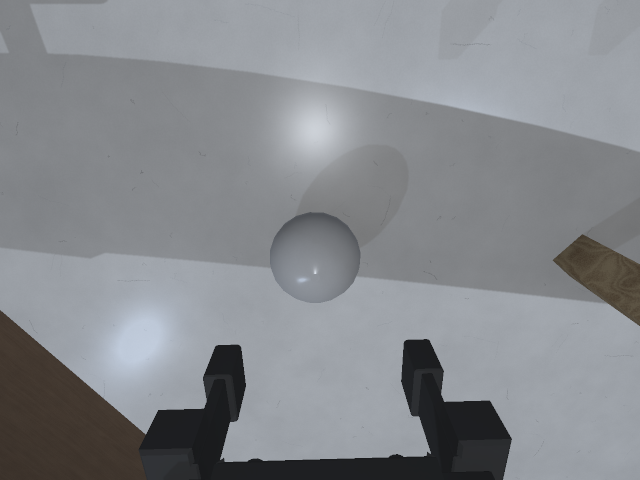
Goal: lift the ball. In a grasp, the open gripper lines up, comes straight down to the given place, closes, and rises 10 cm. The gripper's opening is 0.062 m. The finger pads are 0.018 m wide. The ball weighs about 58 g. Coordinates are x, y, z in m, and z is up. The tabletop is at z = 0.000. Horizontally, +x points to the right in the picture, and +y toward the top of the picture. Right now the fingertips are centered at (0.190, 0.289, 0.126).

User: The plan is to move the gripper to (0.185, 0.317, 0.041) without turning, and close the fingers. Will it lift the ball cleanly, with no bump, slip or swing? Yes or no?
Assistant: No

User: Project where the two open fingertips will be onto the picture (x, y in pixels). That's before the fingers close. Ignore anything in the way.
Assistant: (257, 227) and (365, 223)
